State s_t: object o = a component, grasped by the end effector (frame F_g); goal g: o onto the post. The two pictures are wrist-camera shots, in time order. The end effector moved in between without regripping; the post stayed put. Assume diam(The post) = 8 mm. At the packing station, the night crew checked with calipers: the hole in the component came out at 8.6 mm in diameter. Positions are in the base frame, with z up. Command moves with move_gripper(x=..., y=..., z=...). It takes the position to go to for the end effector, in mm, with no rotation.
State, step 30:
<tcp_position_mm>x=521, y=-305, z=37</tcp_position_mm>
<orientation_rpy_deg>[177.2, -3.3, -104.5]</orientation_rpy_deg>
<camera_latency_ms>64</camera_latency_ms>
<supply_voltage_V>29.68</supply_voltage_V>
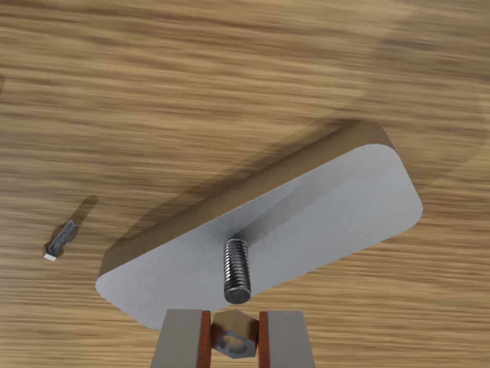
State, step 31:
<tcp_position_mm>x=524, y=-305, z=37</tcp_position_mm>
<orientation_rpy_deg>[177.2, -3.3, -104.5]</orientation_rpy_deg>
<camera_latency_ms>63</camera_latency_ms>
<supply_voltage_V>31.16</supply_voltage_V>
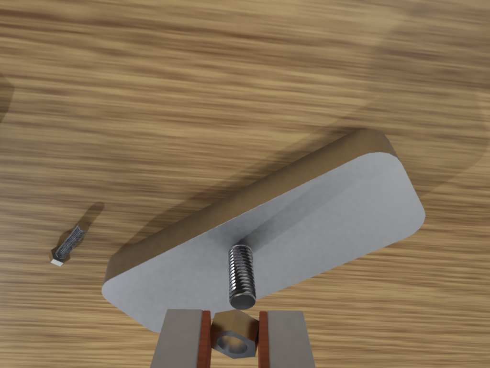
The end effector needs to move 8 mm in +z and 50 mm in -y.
move_gripper(x=524, y=-355, z=45)
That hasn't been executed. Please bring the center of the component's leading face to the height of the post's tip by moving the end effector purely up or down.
move_gripper(x=524, y=-305, z=32)
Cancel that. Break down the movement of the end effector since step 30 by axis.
x=3, y=0, z=0
